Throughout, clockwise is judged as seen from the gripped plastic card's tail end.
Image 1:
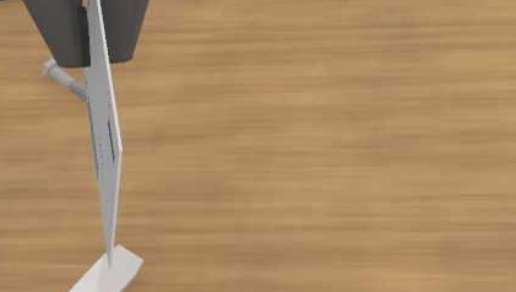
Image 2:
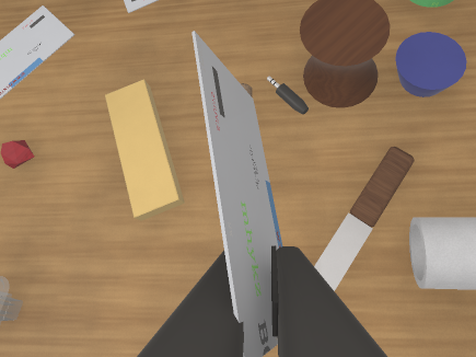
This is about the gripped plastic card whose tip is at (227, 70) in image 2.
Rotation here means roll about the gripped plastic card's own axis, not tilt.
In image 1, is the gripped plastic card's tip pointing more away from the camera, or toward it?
toward
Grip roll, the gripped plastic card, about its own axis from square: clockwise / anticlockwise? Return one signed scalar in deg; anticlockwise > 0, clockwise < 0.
17
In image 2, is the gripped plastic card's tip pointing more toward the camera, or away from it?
away
